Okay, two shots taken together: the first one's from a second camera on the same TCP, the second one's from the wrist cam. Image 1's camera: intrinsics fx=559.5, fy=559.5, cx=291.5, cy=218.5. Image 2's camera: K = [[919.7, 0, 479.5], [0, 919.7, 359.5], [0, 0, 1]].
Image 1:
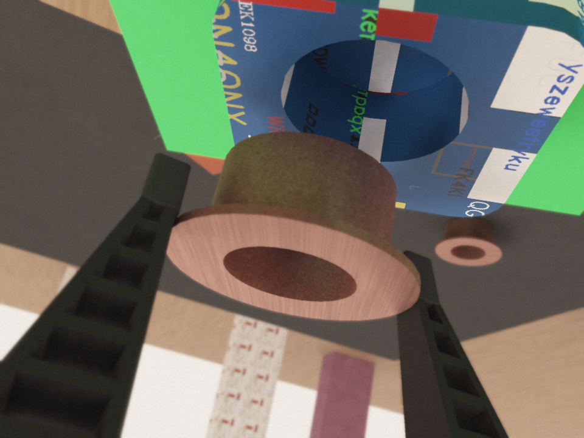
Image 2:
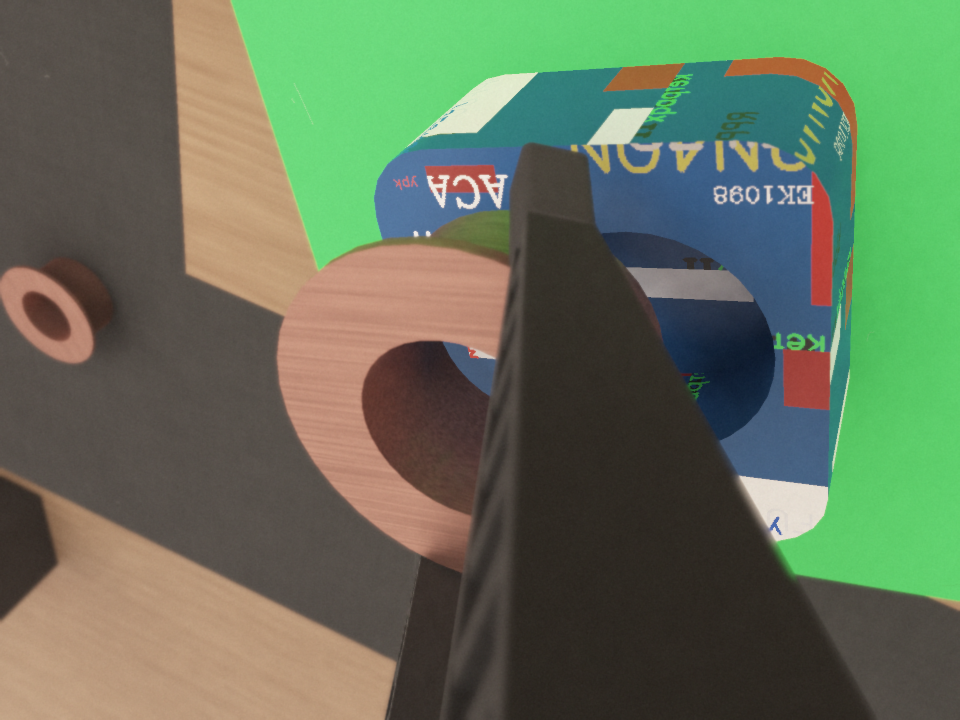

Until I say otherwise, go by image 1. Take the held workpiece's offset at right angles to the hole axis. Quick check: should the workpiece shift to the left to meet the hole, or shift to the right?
It should shift to the right.

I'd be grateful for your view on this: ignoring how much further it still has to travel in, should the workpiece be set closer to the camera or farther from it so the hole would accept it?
closer
